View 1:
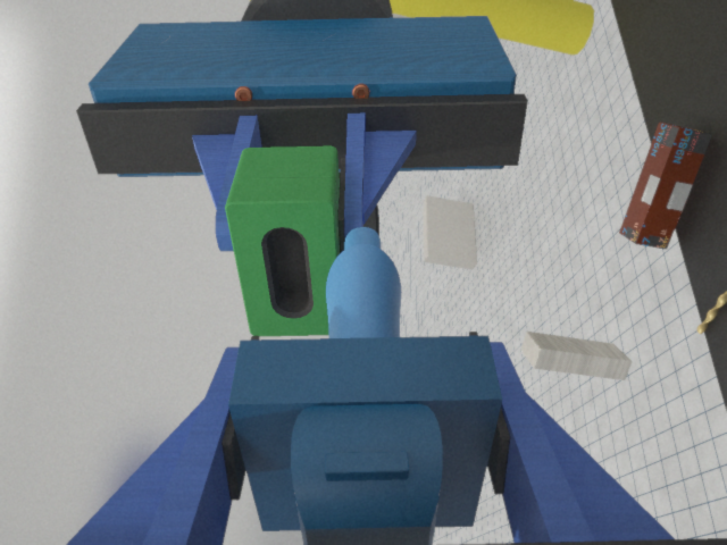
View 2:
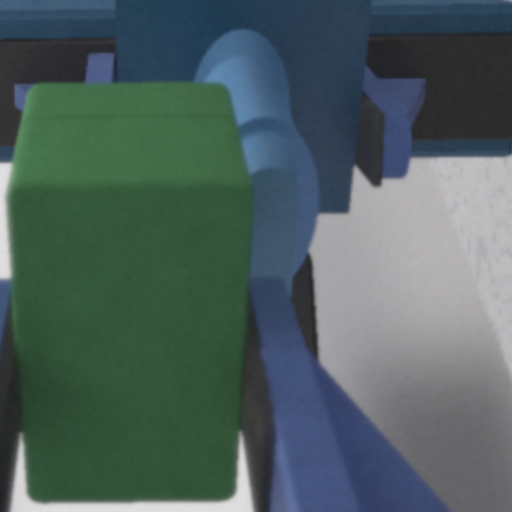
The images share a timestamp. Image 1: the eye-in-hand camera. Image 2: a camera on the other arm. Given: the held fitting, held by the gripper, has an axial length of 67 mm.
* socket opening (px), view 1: (288, 275)
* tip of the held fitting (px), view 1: (363, 268)
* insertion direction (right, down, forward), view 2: [0.01, 0.45, -0.89]
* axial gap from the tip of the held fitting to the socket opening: 2.7 mm

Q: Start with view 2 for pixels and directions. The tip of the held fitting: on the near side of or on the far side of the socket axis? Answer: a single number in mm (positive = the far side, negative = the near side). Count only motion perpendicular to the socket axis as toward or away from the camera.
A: 6.1

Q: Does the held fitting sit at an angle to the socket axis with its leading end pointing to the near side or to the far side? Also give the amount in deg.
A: 3° to the far side

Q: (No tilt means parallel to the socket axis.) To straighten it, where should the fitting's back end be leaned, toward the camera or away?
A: It should be leaned away from the camera.
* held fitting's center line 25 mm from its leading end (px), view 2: (246, 150)
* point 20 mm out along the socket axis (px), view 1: (279, 338)
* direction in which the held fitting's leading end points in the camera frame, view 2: [0.00, 0.49, -0.87]

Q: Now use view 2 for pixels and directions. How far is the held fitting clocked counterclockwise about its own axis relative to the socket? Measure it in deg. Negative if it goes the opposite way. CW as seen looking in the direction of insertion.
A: -1
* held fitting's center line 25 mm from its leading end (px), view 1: (364, 356)
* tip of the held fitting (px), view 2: (266, 247)

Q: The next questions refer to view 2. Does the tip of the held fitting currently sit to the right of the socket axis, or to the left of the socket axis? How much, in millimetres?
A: 16.5 mm right

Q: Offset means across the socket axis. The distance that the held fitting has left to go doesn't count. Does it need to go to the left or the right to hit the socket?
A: left

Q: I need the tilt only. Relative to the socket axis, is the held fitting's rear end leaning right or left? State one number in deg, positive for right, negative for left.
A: 1

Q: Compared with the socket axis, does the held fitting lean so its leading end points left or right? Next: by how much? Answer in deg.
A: 1° left
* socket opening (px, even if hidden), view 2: (129, 233)
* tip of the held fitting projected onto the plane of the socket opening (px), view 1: (363, 260)
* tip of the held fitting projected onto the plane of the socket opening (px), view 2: (269, 259)

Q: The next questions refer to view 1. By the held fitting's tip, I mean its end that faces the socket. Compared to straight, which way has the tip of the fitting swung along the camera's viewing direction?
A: Toward the camera

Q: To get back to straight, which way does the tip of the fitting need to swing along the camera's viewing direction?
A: Away from the camera
